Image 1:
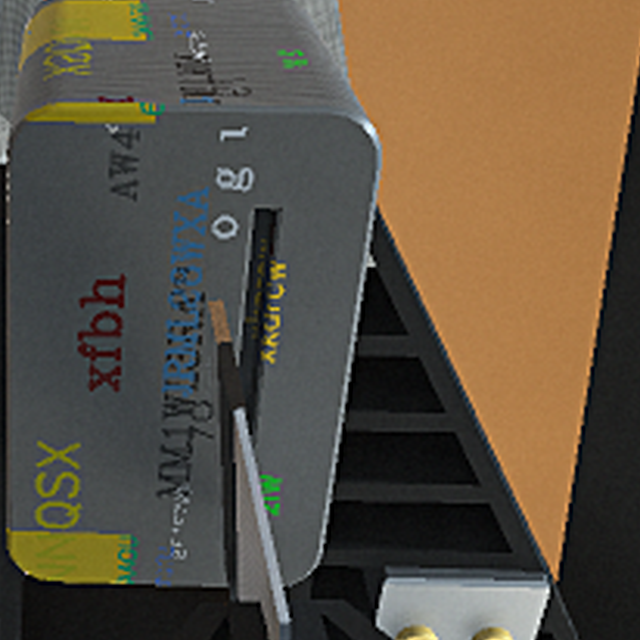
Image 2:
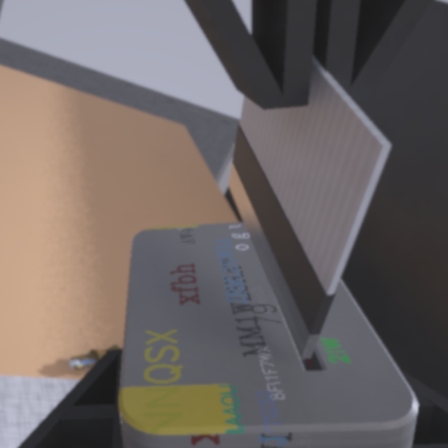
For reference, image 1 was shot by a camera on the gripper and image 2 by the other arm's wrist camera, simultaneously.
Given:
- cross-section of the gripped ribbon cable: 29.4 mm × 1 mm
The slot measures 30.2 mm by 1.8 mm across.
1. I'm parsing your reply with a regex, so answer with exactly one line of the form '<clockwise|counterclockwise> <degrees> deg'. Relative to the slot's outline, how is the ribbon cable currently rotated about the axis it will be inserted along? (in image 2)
counterclockwise 8.1 deg

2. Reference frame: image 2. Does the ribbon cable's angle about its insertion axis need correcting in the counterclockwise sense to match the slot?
No.

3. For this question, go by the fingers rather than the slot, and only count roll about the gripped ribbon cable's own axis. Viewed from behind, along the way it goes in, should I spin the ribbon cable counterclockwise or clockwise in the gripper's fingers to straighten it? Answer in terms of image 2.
clockwise

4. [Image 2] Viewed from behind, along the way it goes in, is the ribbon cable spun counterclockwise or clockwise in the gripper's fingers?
counterclockwise

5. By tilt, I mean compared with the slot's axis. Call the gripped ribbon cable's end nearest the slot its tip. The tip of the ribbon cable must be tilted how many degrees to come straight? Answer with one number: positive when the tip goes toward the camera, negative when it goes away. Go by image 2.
+16.3°

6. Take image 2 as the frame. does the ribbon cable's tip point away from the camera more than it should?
yes

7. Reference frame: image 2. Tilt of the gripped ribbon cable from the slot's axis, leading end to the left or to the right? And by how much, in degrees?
left, 8.9°

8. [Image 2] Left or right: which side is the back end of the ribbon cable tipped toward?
Right

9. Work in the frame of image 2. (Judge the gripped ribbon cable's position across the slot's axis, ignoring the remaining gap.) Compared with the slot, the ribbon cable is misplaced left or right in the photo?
Left

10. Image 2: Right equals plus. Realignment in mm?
3 mm
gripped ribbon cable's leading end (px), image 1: [220, 427]
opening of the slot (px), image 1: [248, 376]
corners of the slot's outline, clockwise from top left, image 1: [255, 210], [278, 210], [243, 521], [223, 521]
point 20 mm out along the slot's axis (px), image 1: [281, 526]
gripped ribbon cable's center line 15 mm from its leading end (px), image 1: [252, 591]
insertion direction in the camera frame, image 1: [0.05, -0.49, 0.87]
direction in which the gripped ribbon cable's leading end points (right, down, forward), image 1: [-0.04, -0.73, 0.68]
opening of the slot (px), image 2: [282, 292]
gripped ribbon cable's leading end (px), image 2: [262, 257]
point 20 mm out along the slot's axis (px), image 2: [288, 141]
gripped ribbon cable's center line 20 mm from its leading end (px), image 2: [296, 113]
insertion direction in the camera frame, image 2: [0.09, 0.91, 0.40]
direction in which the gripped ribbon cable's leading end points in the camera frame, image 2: [0.01, 0.75, 0.66]
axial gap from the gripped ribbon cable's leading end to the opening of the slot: 6 mm
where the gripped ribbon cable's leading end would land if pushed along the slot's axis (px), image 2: [261, 298]
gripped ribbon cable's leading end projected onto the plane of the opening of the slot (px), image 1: [213, 388]
